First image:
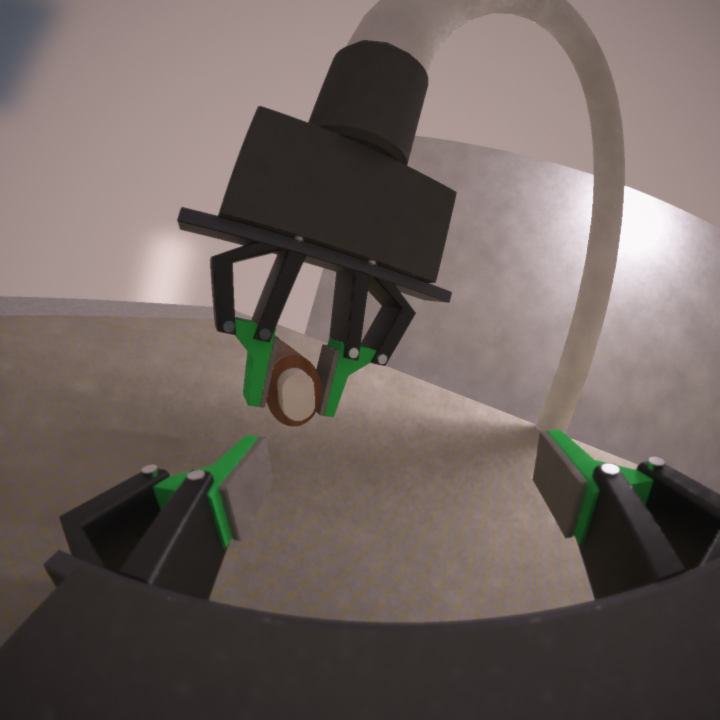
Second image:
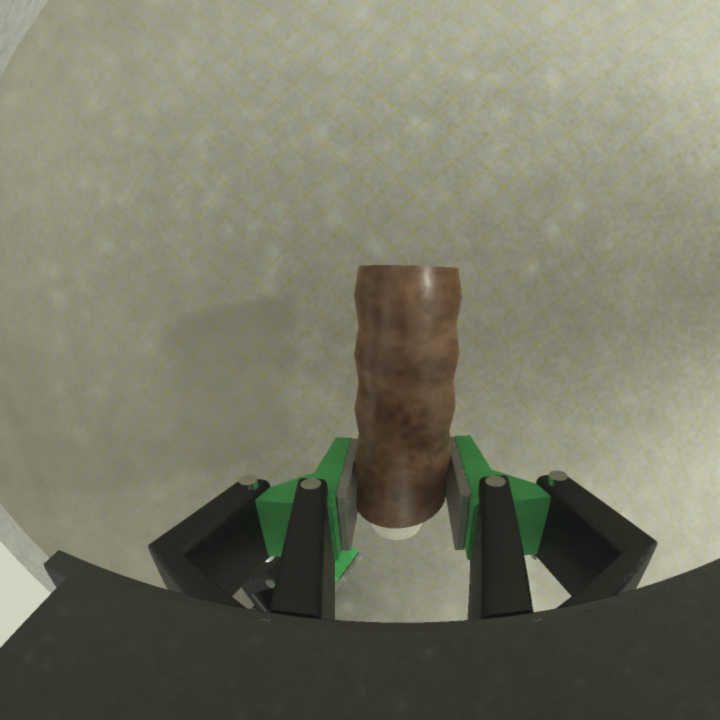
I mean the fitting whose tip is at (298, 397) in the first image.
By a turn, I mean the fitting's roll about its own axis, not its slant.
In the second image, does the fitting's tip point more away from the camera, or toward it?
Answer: Away
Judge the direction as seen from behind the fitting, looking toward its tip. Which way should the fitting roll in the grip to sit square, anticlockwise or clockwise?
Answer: Anticlockwise
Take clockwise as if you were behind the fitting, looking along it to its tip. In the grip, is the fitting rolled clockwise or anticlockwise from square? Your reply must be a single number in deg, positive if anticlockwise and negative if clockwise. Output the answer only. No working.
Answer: -17
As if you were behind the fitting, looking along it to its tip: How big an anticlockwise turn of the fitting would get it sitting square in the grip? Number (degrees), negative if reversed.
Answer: 17
